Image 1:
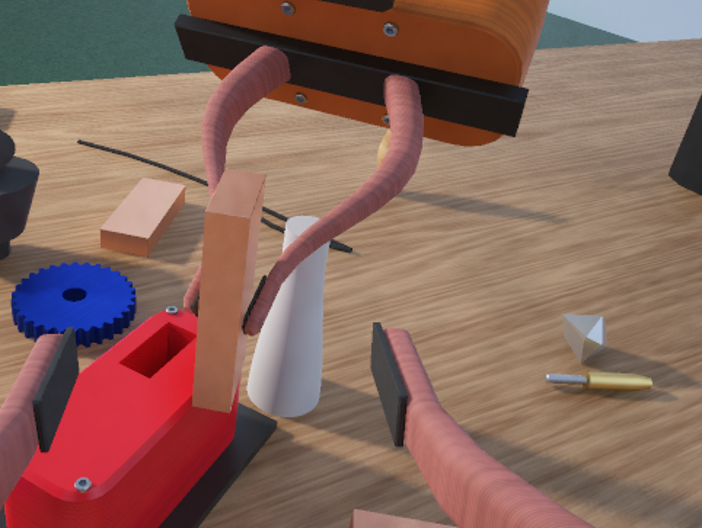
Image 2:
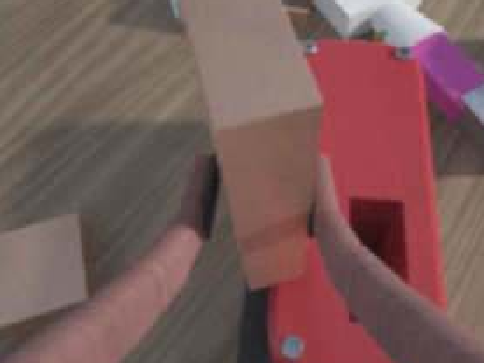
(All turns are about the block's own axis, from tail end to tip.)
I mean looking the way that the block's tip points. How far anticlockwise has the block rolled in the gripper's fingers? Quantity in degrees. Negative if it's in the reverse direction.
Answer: +16
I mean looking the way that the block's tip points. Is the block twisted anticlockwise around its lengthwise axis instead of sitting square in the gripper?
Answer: yes
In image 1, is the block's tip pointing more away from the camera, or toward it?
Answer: away
